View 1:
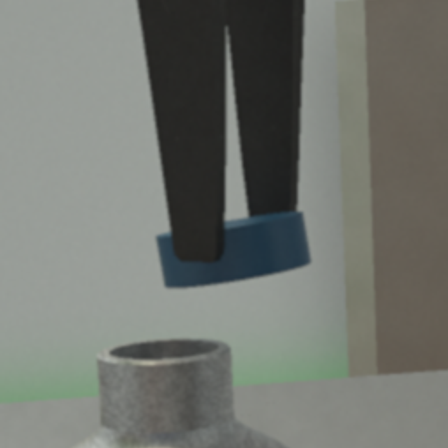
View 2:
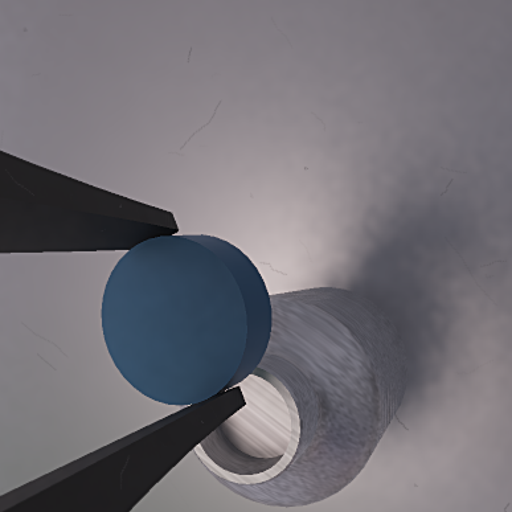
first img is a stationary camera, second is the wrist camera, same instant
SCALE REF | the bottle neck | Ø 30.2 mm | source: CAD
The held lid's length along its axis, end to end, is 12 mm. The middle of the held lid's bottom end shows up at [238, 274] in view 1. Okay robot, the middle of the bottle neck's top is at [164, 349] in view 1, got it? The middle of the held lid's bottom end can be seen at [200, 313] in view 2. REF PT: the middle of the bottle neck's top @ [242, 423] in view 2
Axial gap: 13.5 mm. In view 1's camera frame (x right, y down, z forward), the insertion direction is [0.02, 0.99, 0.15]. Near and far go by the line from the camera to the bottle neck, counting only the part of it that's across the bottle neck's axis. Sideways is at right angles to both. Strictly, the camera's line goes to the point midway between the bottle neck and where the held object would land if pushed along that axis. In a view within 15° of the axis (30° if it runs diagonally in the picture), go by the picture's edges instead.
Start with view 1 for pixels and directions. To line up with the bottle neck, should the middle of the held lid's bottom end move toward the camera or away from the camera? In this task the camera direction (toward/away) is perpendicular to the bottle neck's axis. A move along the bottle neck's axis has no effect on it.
Toward
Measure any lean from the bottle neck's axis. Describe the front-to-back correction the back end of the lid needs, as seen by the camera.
Leaning toward the camera
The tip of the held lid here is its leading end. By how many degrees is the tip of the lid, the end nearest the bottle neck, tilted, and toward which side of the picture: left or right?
7° to the right
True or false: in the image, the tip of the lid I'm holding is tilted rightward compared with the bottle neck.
True
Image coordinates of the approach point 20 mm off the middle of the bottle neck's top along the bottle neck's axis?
[159, 263]
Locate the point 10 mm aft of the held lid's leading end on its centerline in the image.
[231, 234]
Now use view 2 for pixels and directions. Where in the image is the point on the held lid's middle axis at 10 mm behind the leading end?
[176, 319]
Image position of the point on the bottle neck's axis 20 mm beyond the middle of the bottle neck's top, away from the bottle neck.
[211, 444]
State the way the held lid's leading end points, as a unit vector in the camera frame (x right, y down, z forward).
[0.42, -0.07, 0.90]
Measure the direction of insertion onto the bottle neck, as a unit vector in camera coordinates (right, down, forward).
[0.31, -0.01, 0.95]
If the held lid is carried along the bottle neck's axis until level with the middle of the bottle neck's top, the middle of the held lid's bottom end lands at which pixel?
[221, 309]
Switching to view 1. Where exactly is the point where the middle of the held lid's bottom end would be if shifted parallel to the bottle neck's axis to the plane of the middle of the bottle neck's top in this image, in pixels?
[241, 329]
